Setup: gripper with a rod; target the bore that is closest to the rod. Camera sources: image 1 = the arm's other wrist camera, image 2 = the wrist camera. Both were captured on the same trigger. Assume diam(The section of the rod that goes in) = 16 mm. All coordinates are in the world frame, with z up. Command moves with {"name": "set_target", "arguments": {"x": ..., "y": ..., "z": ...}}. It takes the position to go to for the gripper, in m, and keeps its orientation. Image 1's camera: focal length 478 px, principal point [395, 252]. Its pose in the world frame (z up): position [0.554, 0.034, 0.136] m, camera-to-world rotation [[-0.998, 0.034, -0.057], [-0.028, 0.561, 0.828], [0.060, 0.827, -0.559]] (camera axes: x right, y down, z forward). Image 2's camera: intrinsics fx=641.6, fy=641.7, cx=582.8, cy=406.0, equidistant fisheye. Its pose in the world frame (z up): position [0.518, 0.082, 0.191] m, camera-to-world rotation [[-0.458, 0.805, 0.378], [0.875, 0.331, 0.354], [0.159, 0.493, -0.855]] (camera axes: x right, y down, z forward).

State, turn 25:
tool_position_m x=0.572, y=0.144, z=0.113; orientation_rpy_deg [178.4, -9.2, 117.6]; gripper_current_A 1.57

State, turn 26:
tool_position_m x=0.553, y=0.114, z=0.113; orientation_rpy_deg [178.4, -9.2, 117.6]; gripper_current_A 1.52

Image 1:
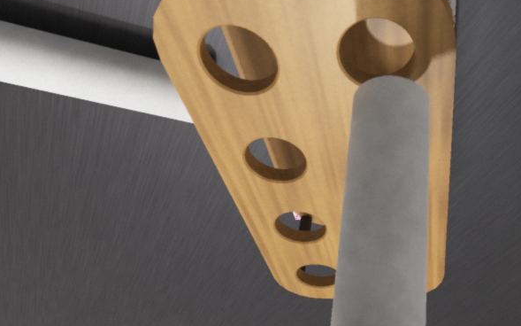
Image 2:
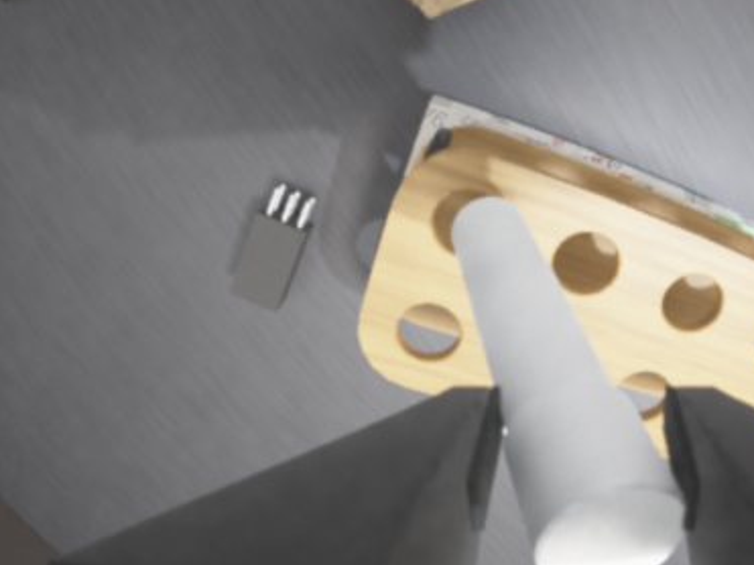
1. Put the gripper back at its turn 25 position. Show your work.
Now at x=0.553, y=0.114, z=0.113
Move by x=0.019, y=0.030, z=0.000
x: 0.553 + 0.019 = 0.572
y: 0.114 + 0.030 = 0.144
z: 0.113 + 0.000 = 0.113
Answer: {"name": "set_target", "arguments": {"x": 0.572, "y": 0.144, "z": 0.113}}
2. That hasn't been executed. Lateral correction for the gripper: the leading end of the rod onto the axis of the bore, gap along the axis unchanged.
{"name": "set_target", "arguments": {"x": 0.556, "y": 0.110, "z": 0.113}}
